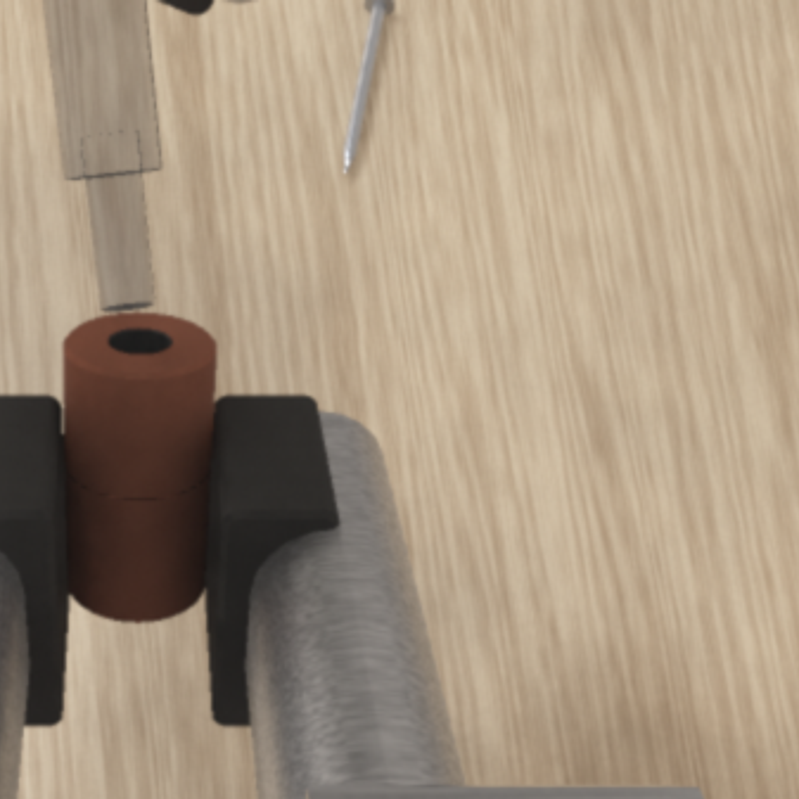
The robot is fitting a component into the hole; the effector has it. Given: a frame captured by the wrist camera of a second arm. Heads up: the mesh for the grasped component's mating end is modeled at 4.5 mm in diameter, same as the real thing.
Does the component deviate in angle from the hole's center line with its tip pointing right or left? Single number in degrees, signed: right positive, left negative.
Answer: 7
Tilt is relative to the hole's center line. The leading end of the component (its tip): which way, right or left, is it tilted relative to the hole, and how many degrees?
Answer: Right, 7°
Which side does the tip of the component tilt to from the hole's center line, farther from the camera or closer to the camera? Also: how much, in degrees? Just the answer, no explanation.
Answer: closer, 15 deg
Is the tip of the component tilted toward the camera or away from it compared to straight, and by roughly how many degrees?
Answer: Toward the camera, 15°
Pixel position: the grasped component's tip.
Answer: (127, 306)
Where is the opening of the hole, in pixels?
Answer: (140, 341)
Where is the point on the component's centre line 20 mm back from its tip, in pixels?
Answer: (98, 36)
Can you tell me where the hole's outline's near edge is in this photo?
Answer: (139, 354)
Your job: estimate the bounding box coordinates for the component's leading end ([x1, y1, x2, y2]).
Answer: [100, 302, 155, 311]
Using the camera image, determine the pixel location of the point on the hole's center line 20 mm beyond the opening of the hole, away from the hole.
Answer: (144, 86)
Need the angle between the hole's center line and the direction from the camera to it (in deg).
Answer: 66 deg
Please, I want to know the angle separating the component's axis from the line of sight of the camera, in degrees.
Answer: 83 deg
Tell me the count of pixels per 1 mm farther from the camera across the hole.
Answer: 5.1
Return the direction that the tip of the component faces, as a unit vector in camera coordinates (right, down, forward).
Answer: [0.11, 0.94, 0.32]
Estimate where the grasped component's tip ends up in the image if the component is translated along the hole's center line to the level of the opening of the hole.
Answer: (127, 346)
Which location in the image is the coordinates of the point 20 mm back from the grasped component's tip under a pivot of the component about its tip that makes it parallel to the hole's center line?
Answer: (130, 40)
